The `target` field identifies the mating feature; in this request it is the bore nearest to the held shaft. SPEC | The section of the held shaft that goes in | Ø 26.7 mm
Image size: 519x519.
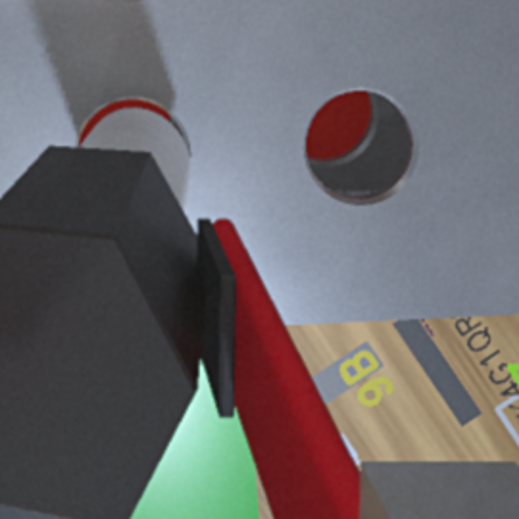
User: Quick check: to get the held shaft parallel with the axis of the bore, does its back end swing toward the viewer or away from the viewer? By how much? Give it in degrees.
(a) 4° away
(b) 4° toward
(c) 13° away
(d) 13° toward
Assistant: c

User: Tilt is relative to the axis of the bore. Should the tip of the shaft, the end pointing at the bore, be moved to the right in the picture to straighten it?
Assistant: No

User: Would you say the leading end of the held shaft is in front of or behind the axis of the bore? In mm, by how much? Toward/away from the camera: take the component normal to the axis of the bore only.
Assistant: In front, 1 mm

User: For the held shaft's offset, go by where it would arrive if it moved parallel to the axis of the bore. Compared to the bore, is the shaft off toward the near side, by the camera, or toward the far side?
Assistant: Toward the near side, 1 mm.

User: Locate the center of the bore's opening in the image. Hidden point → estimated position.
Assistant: [132, 155]

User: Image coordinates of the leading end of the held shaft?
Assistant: [136, 164]

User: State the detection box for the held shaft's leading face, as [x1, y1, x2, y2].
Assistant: [84, 108, 191, 222]

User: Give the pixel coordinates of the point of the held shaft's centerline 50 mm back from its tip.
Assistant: [97, 252]

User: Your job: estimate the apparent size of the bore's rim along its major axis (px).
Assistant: 111 px

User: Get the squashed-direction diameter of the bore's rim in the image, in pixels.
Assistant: 109 px

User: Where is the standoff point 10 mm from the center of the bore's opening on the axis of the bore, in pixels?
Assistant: [137, 174]

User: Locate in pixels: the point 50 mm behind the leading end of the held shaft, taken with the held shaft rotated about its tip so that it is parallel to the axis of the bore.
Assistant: [178, 301]

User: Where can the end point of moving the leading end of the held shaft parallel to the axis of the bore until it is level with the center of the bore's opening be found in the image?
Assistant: [133, 152]
